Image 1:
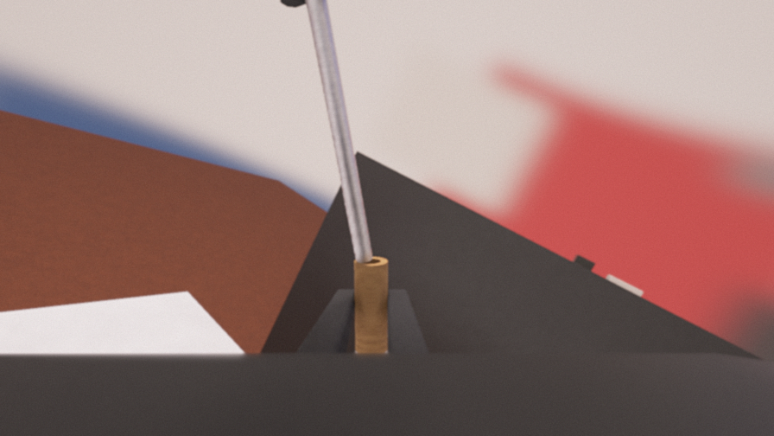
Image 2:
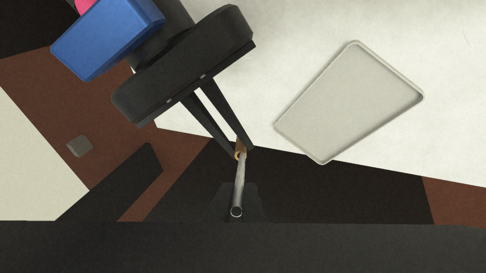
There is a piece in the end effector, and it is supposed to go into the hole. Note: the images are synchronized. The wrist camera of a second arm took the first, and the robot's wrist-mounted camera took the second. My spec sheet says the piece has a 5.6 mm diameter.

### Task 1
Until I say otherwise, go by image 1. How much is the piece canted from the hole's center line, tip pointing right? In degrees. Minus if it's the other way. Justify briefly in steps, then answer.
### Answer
Tip at x=364, y=258
50 mm back along its center line: x=335, y=102
If it were straight, that would be at x=362, y=103
The difference has a component of 25.7 px left
At about 3.38 px/mm, that's 25.7 / 3.38 = 7.6 mm
Its back end leans asin(7.6 / 50) = 9° that way, so its tip points right
So: 9
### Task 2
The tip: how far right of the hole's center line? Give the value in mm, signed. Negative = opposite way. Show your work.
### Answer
Tip at x=364, y=258, hole at x=370, y=261
Gap along the axis ≈ 0.9 mm
Pushed straight in, it lands at x=364, y=261
Its miss has a component of 6.6 px left
Scale that way ≈ 2.99 px/mm
Offset = 6.6 / 2.99 = 2.2 mm
So: -2.2
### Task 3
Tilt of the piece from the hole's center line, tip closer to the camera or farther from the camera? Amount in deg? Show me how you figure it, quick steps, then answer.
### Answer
If it were straight, the piece would be seen about 75° from end-on
It's seen about 63° from end-on
Its back end leans 75 - 63 = 12° closer to the camera, so its tip points farther from the camera
So: 12 deg farther
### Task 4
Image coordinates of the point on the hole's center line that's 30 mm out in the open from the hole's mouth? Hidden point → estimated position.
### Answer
x=370, y=170
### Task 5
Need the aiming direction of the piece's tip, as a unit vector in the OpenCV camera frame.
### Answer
[0.14, 0.92, 0.36]
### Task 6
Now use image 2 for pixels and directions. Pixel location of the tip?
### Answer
x=242, y=155
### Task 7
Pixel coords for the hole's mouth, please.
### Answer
x=240, y=155
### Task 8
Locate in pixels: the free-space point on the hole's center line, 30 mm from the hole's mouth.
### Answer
x=239, y=174
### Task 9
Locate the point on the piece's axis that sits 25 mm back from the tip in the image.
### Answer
x=241, y=163
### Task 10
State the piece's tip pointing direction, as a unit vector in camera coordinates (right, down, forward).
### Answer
[0.02, -0.16, 0.99]
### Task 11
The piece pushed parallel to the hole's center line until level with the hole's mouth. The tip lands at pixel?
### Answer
x=242, y=154
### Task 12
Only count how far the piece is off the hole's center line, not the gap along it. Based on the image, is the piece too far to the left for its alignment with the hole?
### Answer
No
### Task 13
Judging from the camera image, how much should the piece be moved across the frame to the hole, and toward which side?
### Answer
1.8 mm toward the left
